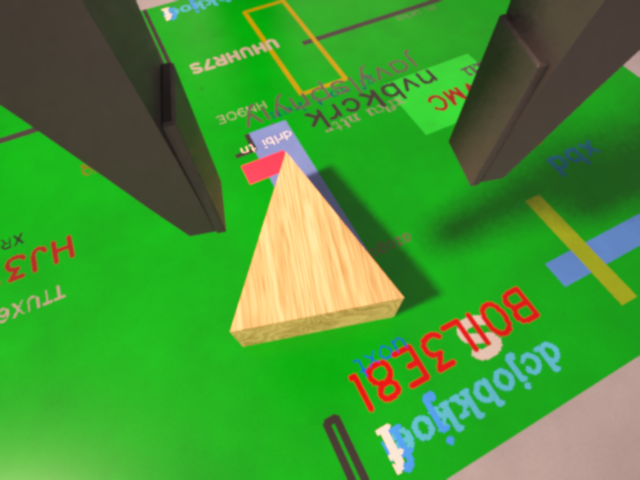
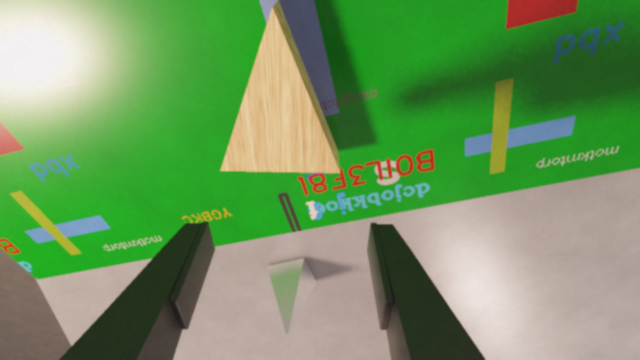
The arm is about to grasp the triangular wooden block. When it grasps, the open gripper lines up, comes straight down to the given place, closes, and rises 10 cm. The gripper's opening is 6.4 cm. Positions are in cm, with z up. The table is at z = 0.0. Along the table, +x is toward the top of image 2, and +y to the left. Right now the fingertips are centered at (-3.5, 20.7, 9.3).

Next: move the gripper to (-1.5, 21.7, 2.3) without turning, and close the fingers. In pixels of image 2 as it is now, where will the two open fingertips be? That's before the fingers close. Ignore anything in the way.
(220, 119) and (336, 120)

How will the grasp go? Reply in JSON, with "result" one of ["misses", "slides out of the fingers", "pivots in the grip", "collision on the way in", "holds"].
{"result": "holds"}
